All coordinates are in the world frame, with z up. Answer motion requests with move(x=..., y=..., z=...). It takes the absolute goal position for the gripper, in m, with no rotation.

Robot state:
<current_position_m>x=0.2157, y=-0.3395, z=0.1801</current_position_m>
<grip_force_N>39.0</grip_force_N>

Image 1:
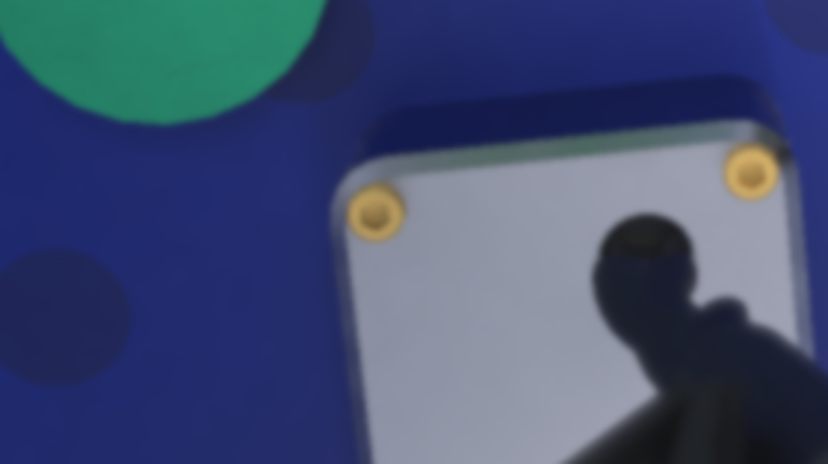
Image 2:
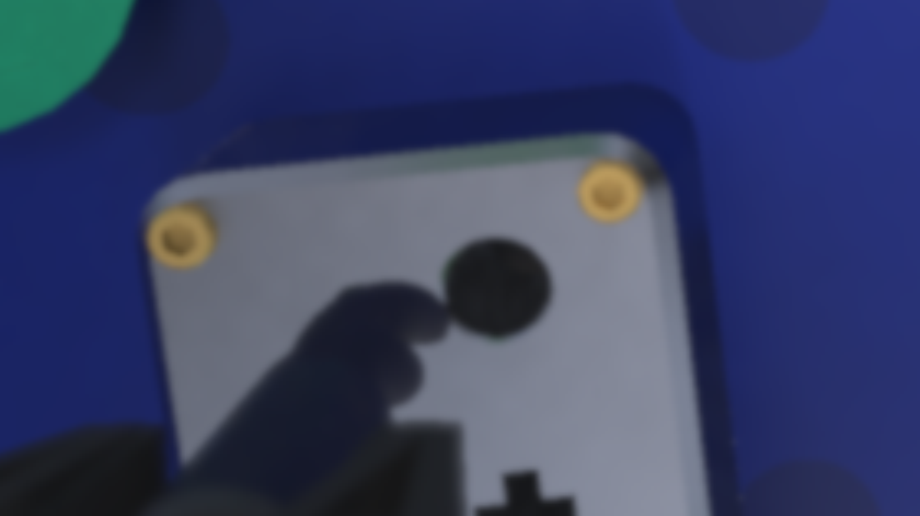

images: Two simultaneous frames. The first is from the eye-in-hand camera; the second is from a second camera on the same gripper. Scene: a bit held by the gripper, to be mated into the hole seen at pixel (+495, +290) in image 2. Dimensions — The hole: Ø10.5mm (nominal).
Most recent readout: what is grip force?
39.0 N
